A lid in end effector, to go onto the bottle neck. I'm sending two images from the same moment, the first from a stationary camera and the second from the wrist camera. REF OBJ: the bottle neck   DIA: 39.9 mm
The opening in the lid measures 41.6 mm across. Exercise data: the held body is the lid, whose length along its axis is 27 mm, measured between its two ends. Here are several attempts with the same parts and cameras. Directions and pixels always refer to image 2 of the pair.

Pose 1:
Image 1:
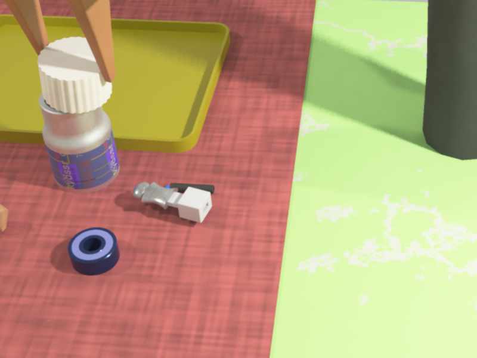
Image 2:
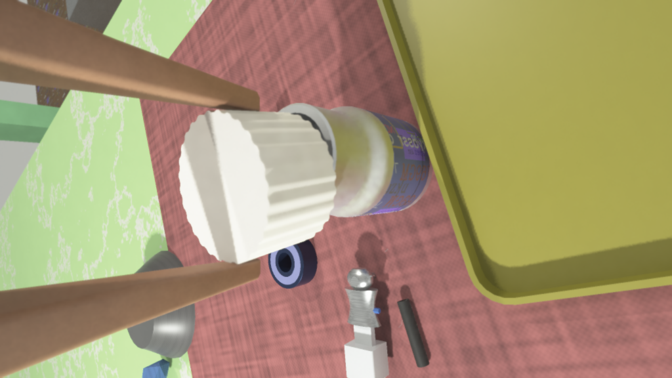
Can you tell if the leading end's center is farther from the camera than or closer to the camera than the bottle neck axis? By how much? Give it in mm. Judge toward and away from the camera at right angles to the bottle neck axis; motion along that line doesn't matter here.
Closer, 2.1 mm
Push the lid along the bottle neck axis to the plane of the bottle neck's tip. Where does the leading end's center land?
(295, 178)

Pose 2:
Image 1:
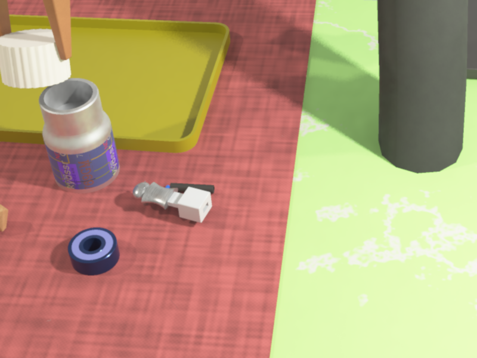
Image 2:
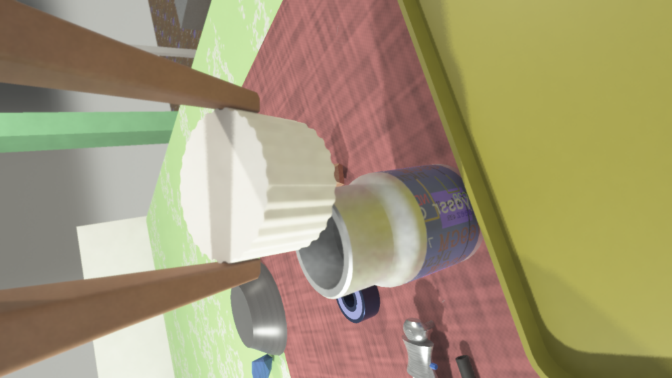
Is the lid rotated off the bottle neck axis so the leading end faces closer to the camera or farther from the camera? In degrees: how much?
Farther, 17°
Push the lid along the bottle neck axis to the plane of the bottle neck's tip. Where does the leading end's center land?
(308, 182)

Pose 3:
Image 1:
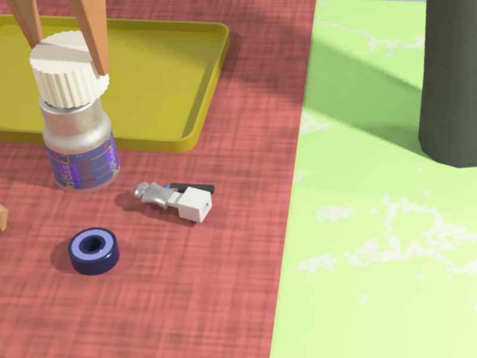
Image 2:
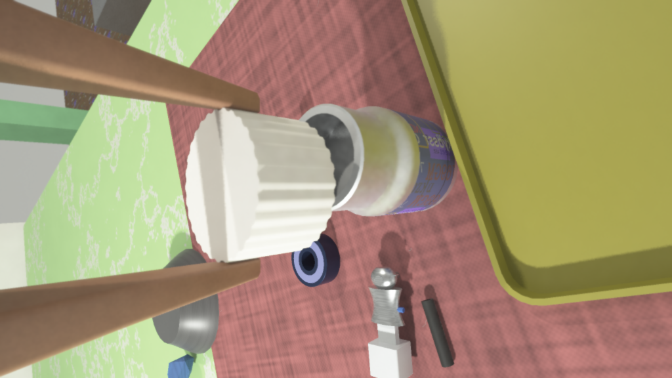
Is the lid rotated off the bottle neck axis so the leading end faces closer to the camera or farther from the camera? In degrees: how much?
Closer, 3°
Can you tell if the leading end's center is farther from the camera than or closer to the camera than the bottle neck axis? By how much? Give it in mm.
Farther, 1.8 mm
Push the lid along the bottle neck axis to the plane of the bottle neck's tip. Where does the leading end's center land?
(315, 185)

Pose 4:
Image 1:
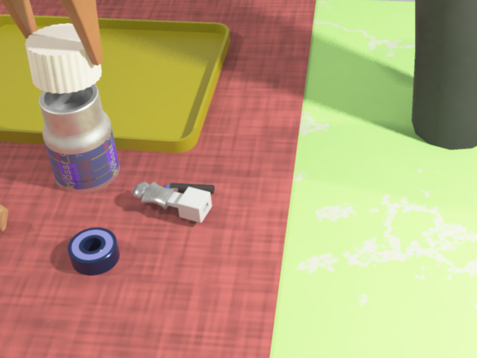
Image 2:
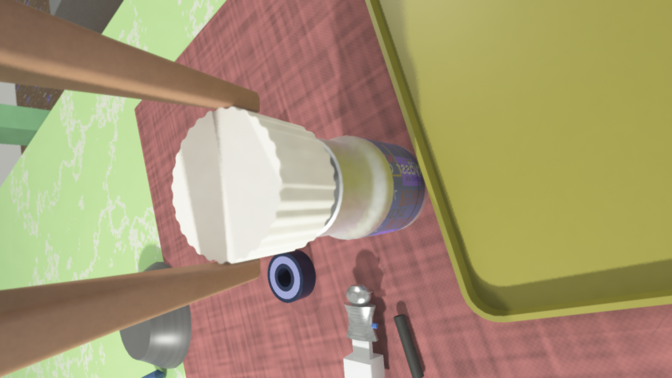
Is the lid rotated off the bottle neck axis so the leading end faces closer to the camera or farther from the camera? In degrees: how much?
Farther, 6°
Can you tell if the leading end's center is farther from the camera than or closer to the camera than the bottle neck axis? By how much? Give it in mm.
Closer, 3.1 mm
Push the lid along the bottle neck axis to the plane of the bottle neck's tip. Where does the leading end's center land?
(306, 187)
